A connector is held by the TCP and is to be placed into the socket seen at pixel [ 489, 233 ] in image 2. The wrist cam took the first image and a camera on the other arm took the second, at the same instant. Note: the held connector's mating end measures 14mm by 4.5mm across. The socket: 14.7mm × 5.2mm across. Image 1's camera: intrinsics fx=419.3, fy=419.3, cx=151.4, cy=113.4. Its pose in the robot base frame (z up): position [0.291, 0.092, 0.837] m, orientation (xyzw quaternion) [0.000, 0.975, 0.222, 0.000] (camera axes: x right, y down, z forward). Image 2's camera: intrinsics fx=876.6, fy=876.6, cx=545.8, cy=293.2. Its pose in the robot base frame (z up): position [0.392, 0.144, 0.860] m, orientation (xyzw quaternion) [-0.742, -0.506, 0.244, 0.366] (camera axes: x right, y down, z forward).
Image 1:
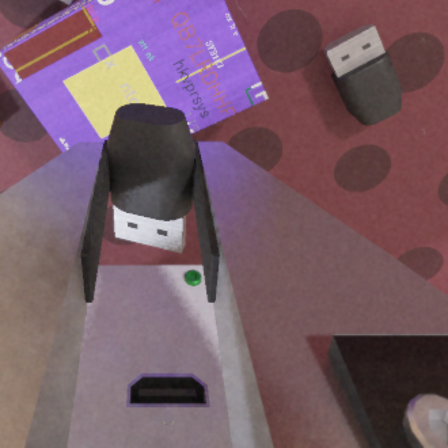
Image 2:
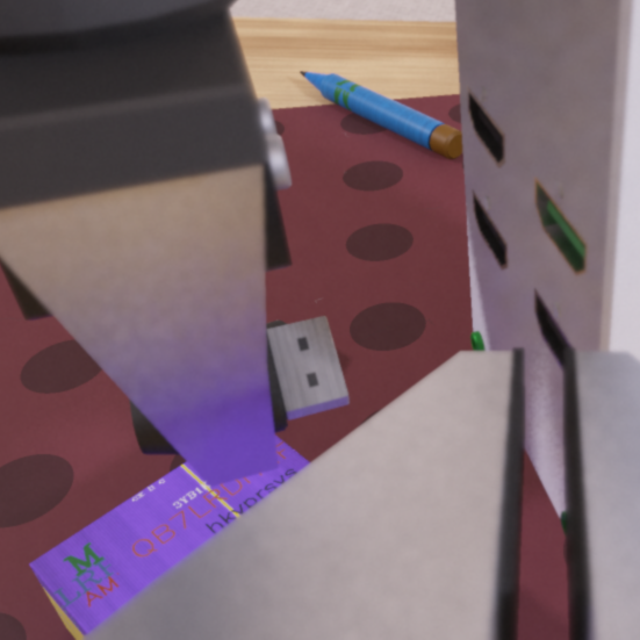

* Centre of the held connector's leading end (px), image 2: [338, 361]
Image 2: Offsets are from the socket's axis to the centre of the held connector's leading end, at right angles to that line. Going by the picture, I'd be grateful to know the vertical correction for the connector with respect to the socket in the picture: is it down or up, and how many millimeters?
Up, 13.6 mm
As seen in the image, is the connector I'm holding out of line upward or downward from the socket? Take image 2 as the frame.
downward
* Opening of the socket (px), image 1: [167, 390]
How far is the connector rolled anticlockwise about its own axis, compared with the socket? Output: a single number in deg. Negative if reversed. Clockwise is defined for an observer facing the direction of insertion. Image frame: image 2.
-20
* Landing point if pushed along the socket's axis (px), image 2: [499, 322]
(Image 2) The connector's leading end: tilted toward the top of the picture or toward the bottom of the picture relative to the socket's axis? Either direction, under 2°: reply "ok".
ok
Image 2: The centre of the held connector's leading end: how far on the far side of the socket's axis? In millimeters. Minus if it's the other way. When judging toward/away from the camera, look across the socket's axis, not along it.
6.6
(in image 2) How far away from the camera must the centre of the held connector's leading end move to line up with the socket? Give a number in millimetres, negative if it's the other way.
-6.6
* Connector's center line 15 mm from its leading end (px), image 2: [233, 387]
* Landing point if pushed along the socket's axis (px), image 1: [151, 323]
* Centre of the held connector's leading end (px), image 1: [151, 238]
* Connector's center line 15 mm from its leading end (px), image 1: [150, 176]
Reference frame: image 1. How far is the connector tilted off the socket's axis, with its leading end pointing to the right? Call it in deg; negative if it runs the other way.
0
